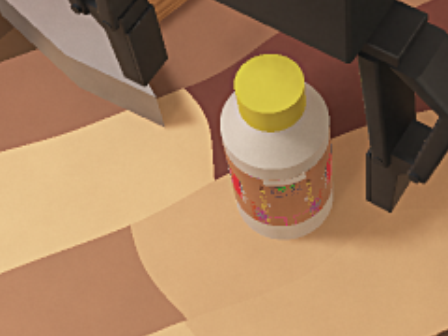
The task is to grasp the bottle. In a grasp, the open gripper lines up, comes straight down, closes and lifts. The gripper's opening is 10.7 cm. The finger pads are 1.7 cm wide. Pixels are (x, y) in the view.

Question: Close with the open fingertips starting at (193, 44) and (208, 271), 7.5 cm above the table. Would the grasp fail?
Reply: Yes.
